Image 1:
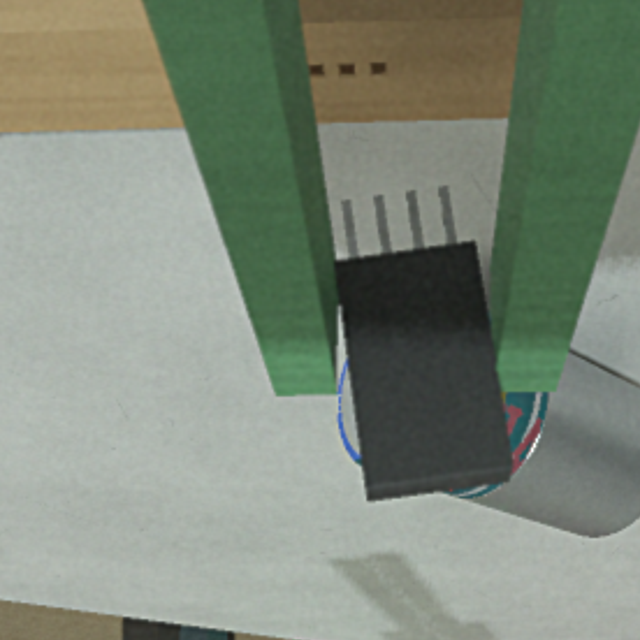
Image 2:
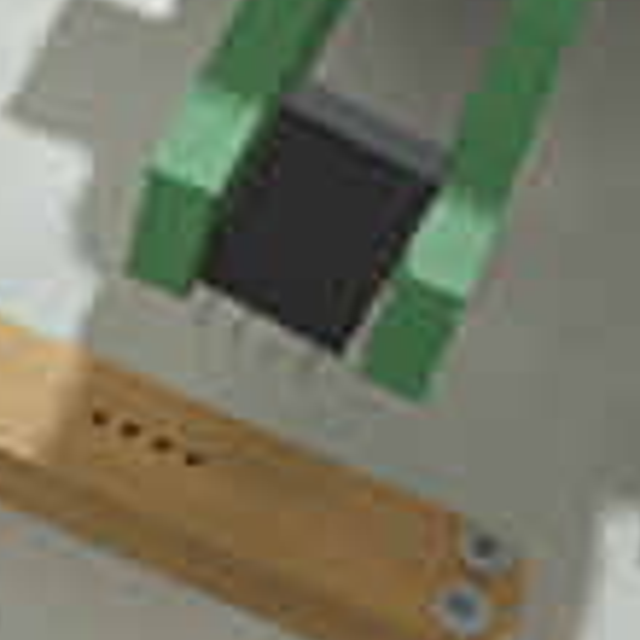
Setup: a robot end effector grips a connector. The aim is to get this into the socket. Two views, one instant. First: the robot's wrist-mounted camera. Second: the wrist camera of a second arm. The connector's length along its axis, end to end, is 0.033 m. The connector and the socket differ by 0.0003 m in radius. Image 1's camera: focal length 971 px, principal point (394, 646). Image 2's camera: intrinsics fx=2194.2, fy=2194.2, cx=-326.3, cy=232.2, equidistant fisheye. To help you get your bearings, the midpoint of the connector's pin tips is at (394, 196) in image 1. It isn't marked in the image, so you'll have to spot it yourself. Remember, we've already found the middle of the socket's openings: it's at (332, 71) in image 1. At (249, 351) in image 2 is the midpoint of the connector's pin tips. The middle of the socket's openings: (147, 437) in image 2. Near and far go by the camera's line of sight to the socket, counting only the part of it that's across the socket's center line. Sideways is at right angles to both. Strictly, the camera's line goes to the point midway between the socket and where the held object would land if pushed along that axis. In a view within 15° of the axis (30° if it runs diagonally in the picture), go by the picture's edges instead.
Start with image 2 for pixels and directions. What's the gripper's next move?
Swing the connector's back end 7° to the left, pivoting on its tip. Move the connector 7 mm to the left. Then push it straight in.
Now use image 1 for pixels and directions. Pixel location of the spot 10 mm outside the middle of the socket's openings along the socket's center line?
(331, 151)
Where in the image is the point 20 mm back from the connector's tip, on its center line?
(421, 368)
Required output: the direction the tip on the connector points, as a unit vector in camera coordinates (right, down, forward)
[-0.14, -0.98, 0.17]
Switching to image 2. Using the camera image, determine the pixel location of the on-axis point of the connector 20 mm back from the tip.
(319, 222)
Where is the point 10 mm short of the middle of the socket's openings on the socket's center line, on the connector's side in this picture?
(163, 376)
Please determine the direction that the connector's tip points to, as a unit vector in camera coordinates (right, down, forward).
[-0.10, 0.59, 0.80]
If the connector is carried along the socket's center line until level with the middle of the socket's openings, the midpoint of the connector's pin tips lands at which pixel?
(216, 454)
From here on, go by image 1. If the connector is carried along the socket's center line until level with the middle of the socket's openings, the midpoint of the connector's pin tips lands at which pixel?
(393, 58)
